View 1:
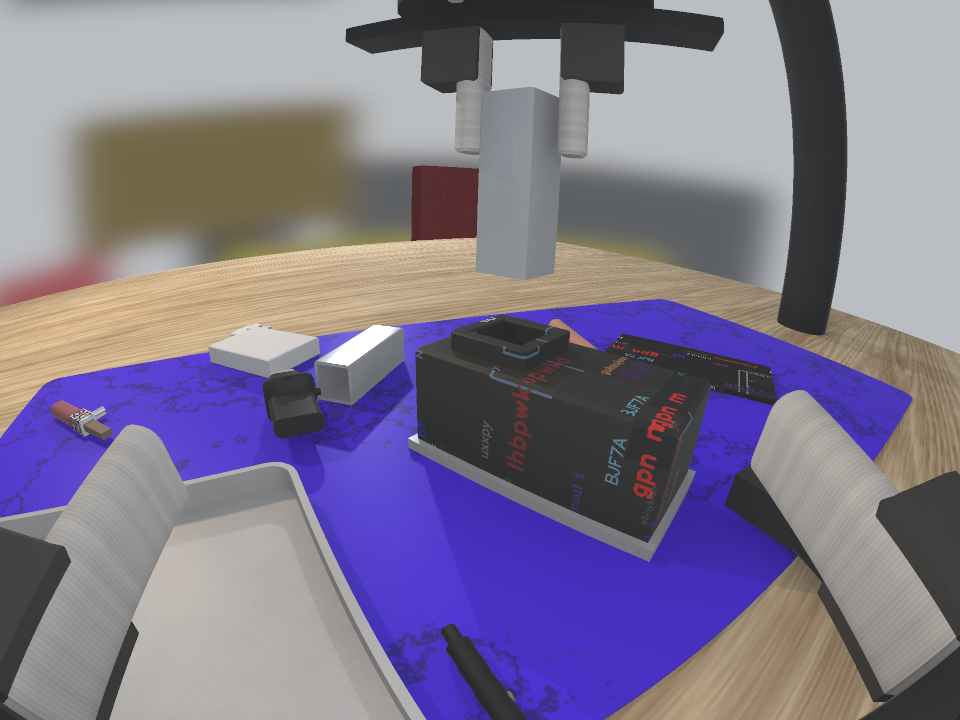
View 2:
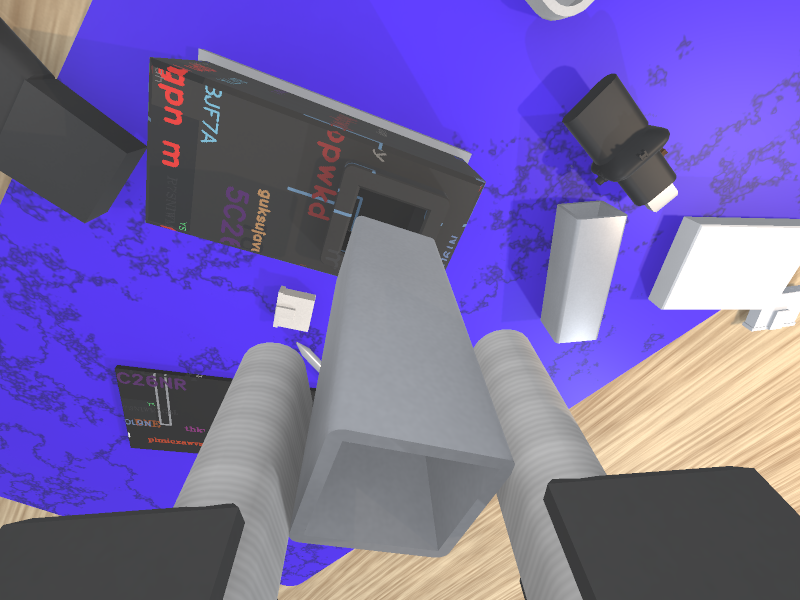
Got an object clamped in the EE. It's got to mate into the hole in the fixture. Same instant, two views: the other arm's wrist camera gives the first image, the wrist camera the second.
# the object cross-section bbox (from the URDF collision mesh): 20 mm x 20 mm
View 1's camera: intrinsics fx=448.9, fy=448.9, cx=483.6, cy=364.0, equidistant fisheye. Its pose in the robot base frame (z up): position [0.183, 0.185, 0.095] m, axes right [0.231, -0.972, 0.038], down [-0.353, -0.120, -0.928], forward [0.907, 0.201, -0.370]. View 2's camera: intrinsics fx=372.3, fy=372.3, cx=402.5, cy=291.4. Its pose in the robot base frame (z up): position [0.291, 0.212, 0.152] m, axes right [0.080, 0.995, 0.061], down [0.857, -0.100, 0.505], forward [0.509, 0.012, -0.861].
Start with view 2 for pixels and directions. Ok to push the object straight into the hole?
Yes. It's lined up and straight, so guide it straight in.
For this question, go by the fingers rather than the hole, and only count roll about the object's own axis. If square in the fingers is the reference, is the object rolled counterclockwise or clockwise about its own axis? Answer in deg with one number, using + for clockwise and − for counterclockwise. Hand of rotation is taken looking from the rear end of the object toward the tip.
21.1
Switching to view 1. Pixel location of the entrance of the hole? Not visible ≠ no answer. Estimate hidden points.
(512, 330)
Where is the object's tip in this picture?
(515, 272)
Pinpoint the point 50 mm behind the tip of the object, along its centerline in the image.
(522, 124)
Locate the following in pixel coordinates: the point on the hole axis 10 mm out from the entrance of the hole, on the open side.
(513, 303)
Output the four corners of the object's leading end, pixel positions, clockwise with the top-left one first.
(473, 271), (508, 265), (555, 273), (524, 280)
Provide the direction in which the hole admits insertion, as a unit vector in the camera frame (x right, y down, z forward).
[-0.04, 0.93, 0.37]
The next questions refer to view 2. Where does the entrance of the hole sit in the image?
(383, 232)
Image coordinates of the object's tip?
(384, 263)
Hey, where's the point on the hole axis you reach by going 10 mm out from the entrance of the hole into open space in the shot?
(383, 246)
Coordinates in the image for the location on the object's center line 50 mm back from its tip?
(393, 429)
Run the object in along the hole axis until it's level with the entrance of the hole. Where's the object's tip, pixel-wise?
(383, 232)
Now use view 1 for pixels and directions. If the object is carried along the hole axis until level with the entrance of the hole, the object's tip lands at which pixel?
(512, 330)
